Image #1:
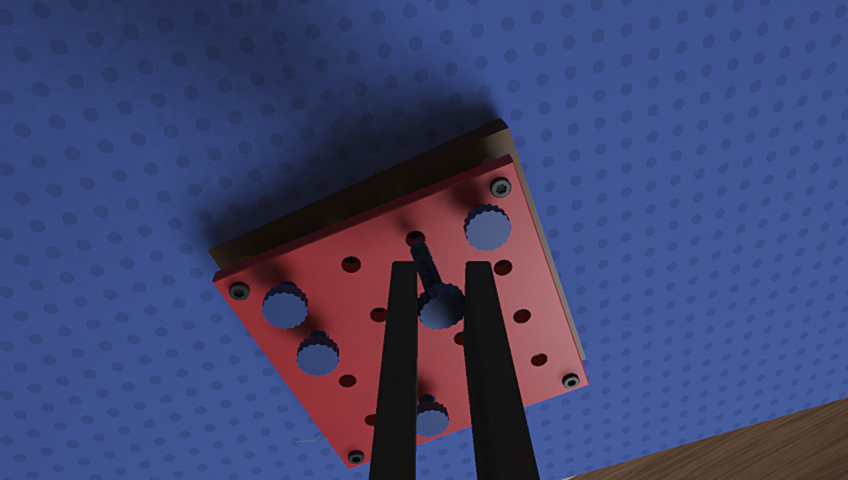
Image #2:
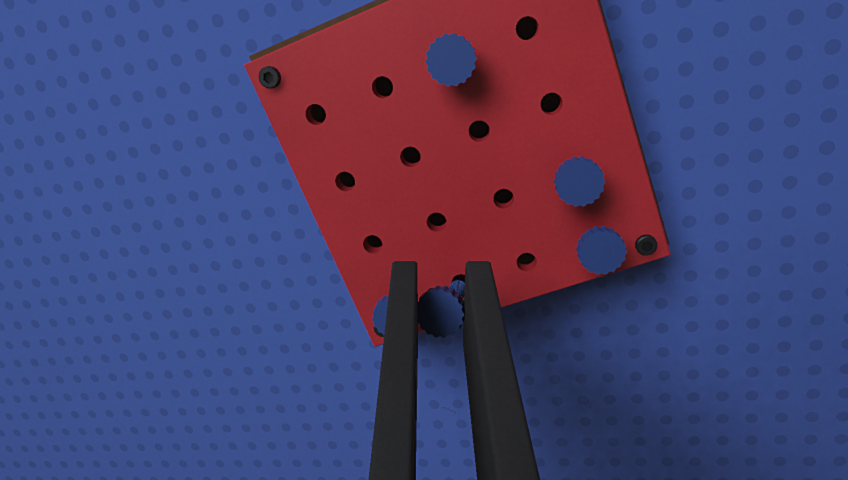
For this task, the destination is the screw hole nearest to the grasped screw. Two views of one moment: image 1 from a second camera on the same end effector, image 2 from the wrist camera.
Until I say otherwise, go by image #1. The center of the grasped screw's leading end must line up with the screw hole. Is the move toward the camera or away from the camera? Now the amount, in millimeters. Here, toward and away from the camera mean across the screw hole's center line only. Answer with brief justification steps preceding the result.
Image #1: tip at (418, 248), screw hole at (415, 239)
Image #2: tip at (458, 288), screw hole at (461, 283)
Let g be the gap along the axis, d the offset away from image #1's camera, and s the offset to the right in image #1
s ≈ 0.4 mm
In image #1 it looks 2.6 mm out along the axis: 0.51 g + 0.86 d = 2.6
In image #2 it looks 1.5 mm out along the axis: 0.4 g - 0.9 d + 0.19 s = 1.5
Solving: g = 4.4 mm, d = 0.4 mm
=> 0.4 mm toward
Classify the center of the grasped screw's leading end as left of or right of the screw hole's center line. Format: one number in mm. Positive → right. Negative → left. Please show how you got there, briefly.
Tip at (418, 248), screw hole at (415, 239)
Gap along the axis ≈ 4.4 mm
Pushed straight in, it lands at (417, 240)
Its miss has a component of 1.5 px right
Scale that way ≈ 3.65 px/mm
Offset = 1.5 / 3.65 = 0.4 mm
=> 0.4
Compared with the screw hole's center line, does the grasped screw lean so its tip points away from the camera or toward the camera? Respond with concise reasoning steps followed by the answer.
If it were straight, the grasped screw would be seen about 31° from end-on
It's seen about 42° from end-on
Its back end leans 42 - 31 = 11° away from the camera, so its tip points toward the camera
=> toward
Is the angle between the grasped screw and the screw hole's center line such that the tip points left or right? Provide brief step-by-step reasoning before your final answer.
Tip at (418, 248)
20 mm back along its center line: (438, 300)
If it were straight, that would be at (426, 291)
The difference has a component of 11.1 px right
At about 4.16 px/mm, that's 11.1 / 4.16 = 2.7 mm
Its back end leans asin(2.7 / 20) = 8° that way, so its tip points left
=> left
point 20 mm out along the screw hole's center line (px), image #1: (422, 280)
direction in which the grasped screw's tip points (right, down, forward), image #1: [-0.25, -0.61, 0.75]
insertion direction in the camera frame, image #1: [-0.10, -0.50, 0.86]
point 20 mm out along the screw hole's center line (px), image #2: (458, 314)
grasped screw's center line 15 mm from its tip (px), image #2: (447, 303)
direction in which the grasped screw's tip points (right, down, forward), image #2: [0.25, -0.17, 0.95]
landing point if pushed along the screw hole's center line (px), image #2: (459, 282)
